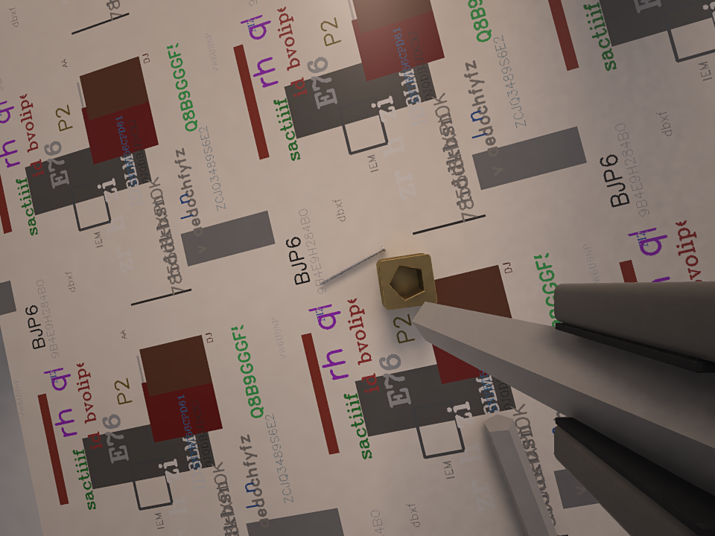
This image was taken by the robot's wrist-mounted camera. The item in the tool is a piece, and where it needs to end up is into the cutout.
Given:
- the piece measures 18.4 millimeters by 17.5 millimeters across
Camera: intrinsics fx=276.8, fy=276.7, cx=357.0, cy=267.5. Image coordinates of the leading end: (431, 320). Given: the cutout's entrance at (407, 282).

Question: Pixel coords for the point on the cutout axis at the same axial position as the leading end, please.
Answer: (414, 285)

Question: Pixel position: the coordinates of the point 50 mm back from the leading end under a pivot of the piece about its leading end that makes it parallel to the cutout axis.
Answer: (460, 351)

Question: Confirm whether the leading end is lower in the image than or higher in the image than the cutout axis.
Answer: Lower

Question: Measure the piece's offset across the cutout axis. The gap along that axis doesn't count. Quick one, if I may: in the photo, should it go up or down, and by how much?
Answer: Up, 16.9 mm

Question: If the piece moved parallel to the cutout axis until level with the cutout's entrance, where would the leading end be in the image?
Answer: (421, 310)

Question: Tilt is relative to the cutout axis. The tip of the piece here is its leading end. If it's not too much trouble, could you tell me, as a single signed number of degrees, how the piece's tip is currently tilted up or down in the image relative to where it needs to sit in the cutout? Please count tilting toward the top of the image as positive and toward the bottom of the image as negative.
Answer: -2°

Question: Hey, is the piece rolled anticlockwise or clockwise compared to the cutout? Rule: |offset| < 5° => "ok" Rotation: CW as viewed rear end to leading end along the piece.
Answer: Clockwise

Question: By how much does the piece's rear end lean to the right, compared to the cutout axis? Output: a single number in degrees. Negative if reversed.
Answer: 14

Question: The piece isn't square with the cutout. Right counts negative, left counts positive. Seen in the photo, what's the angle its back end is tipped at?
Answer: -14°

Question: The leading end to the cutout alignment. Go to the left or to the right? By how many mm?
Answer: Left, 7.9 mm

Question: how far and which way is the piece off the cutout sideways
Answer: 7.9 mm right
